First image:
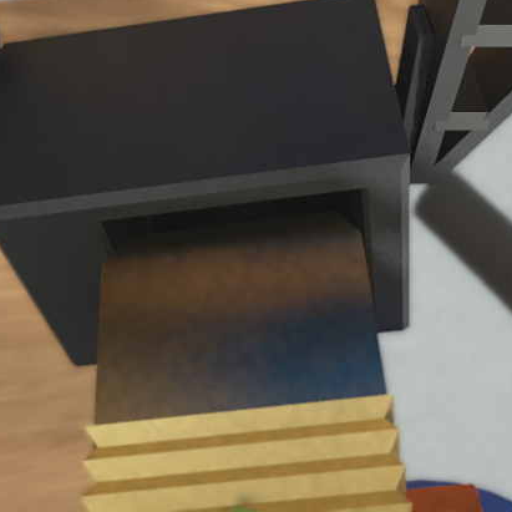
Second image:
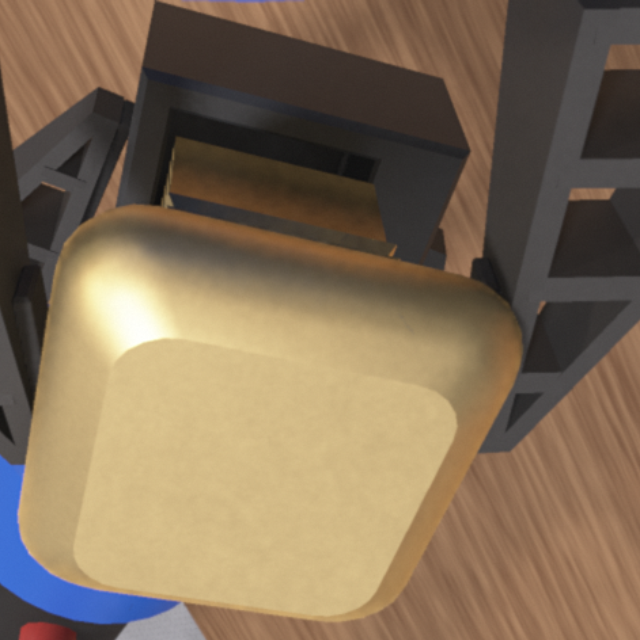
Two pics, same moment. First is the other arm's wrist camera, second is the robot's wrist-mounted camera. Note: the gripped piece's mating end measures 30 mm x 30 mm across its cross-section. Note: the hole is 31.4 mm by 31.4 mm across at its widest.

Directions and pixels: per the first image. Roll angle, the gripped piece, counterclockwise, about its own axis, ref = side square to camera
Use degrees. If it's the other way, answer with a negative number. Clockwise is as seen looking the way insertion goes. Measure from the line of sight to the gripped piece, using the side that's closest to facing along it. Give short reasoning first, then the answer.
Across its tip, its midline runs from (151, 288) to (340, 265)
Square to the camera, that would run from (149, 283) to (340, 271)
So it's rolled about 6° counterclockwise
Answer: 6

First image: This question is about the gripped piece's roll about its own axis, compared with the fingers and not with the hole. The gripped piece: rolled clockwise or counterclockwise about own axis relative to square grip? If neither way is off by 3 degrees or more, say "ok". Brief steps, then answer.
Across its tip, its midline runs from (151, 288) to (340, 265)
Square in the fingers, that would run from (160, 300) to (335, 252)
So it's rolled about 16° clockwise
Answer: clockwise

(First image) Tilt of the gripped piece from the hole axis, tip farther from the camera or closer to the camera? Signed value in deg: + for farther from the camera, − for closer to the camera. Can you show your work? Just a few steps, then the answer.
If it were straight, the gripped piece would be seen about 58° from end-on
It's seen about 59° from end-on
Its tail end leans 59 - 58 = 1° farther from the camera, so its tip points closer to the camera
Answer: -1

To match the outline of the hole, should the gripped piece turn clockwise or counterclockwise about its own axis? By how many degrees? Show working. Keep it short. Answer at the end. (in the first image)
Across its tip, its midline runs from (151, 288) to (340, 265)
Matched to the hole, that would run from (151, 288) to (340, 265)
So it's rolled about 0°
Answer: 0 degrees
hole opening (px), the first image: (247, 277)
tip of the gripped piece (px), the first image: (245, 277)
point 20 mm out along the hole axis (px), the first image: (256, 425)
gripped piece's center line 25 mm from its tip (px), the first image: (257, 468)
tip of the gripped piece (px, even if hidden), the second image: (251, 230)
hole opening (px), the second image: (251, 226)
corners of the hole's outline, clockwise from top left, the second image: (173, 111), (376, 162), (317, 323), (136, 286)
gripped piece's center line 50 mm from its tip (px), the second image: (255, 439)
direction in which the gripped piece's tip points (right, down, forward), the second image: [-0.05, -0.64, 0.76]
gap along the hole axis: 0.2 mm
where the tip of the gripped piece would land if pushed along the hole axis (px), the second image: (251, 229)
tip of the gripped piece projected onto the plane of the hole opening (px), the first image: (245, 275)
